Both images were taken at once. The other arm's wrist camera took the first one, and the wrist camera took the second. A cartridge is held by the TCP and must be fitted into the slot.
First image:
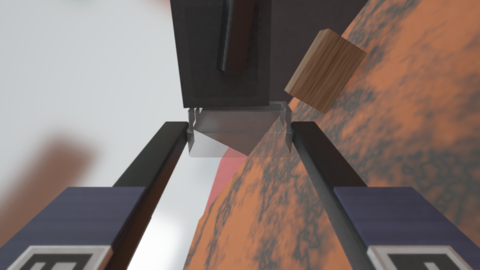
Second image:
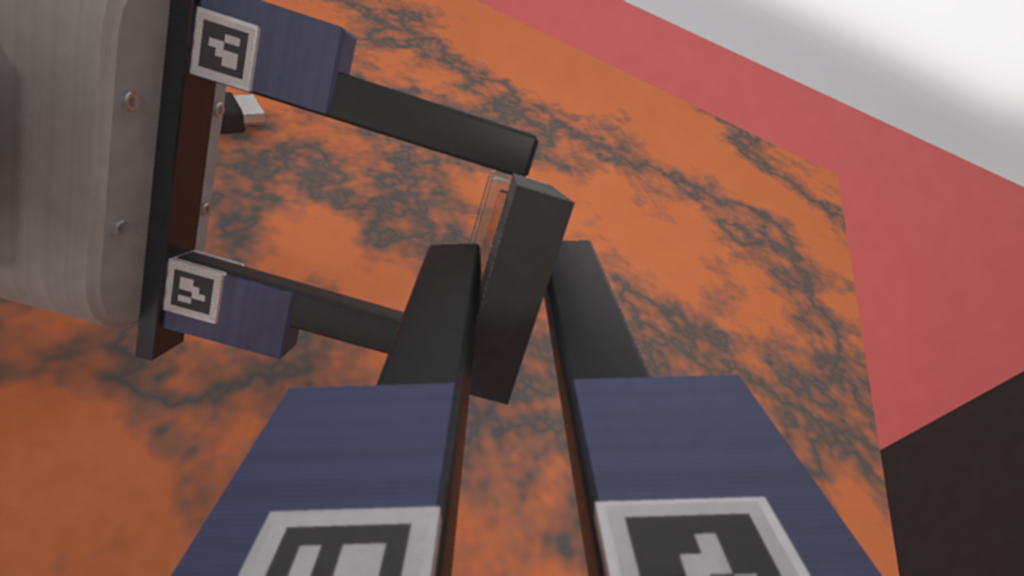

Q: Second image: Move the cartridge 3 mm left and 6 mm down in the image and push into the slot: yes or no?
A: Yes. It's already straight, so go ahead.

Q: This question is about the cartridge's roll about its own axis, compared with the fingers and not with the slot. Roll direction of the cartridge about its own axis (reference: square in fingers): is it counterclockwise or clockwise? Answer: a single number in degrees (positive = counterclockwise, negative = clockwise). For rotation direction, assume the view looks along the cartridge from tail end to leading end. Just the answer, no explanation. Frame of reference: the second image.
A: -18
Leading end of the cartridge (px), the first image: (226, 104)
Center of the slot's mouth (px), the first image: (239, 106)
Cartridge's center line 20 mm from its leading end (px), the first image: (224, 63)
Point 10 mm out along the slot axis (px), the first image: (239, 86)
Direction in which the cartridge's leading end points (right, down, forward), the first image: [0.03, 0.92, 0.39]
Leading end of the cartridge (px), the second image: (509, 251)
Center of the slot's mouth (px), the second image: (499, 271)
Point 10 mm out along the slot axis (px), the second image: (498, 281)
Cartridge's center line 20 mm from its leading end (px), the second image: (510, 267)
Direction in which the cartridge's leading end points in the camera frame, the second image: [-0.01, -0.26, 0.96]
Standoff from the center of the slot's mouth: 1 mm
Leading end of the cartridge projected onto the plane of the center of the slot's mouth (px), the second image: (509, 251)
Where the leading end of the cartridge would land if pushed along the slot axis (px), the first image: (226, 105)

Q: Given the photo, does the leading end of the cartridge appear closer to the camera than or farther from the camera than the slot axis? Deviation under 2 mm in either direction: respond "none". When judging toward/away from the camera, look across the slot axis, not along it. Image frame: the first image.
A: none
